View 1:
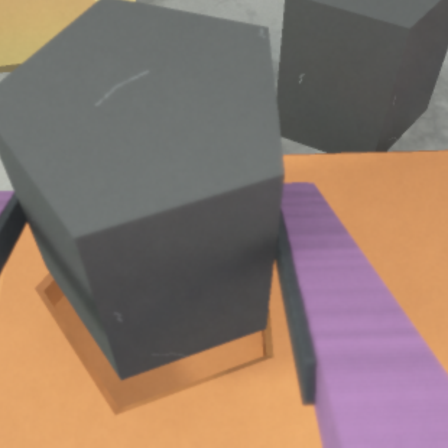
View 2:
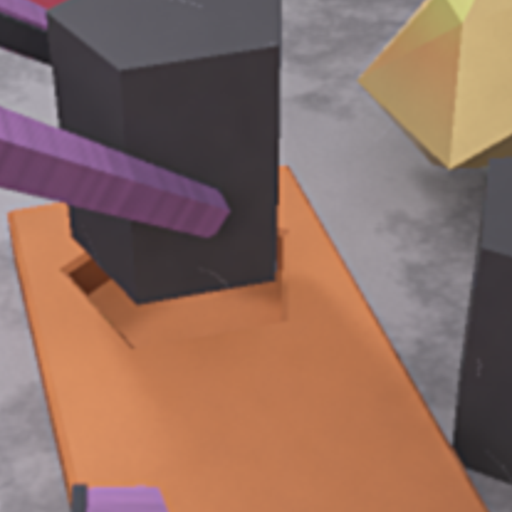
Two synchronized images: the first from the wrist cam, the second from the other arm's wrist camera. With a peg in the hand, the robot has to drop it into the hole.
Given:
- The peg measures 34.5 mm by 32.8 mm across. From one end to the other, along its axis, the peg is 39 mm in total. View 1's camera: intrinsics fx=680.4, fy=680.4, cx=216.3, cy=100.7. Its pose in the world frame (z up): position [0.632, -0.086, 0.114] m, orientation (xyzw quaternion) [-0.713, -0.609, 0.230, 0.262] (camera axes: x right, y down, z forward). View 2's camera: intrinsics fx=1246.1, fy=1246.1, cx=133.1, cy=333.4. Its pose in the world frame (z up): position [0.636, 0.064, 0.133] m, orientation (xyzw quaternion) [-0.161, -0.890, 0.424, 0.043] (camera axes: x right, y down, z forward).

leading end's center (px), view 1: (165, 263)
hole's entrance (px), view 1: (163, 284)
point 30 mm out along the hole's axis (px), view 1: (147, 178)
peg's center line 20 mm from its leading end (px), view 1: (155, 191)
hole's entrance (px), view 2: (184, 271)
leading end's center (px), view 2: (184, 238)
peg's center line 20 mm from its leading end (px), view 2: (179, 127)
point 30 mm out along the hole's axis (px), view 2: (177, 107)
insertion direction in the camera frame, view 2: [0.06, 0.77, 0.64]
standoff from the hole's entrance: 7.1 mm
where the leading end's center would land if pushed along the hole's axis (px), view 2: (185, 274)
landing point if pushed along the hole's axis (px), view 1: (168, 284)
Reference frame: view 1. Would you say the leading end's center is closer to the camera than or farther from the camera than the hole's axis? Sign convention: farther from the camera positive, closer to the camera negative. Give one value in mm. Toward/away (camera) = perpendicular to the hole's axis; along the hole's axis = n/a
-0.2
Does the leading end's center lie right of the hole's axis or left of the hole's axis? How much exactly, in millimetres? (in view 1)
0.7 mm right
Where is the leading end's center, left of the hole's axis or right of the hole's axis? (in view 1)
right
